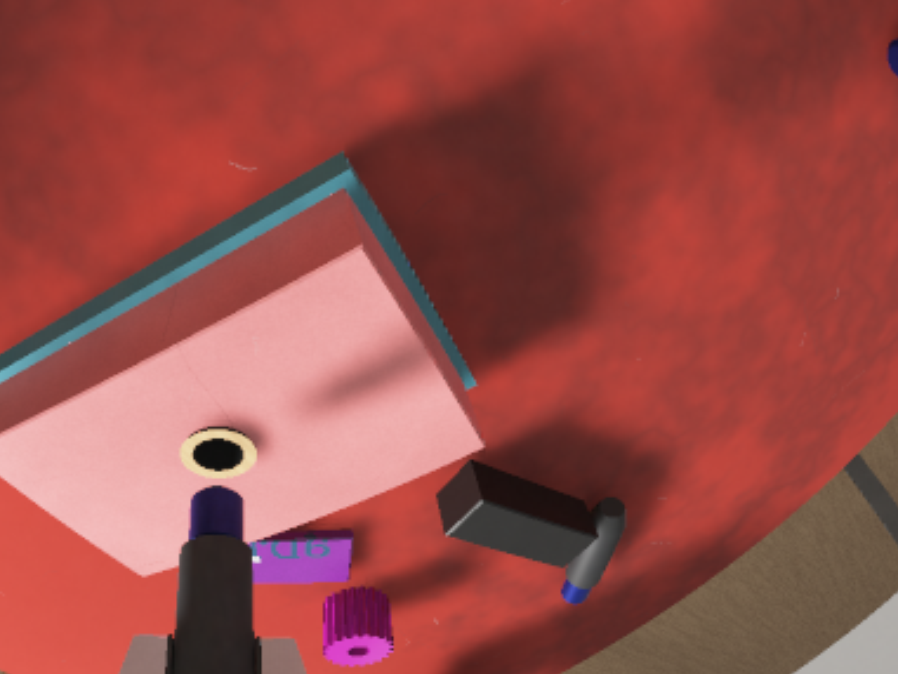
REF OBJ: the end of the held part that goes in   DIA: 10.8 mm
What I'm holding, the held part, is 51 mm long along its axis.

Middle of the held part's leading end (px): (217, 496)
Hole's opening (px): (218, 455)
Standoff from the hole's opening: 11.3 mm
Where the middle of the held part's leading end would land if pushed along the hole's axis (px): (218, 454)
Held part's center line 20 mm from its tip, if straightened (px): (215, 580)
